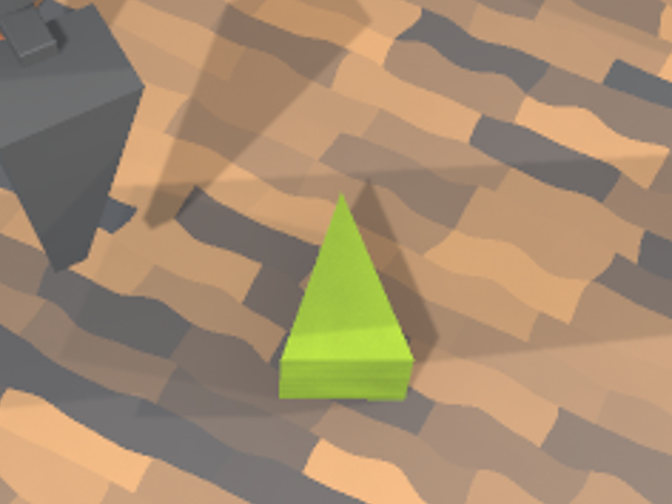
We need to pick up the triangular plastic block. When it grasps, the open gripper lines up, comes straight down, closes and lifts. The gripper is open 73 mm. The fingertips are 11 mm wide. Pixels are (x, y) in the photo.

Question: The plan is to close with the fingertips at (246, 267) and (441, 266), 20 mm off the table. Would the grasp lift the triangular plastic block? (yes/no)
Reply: yes
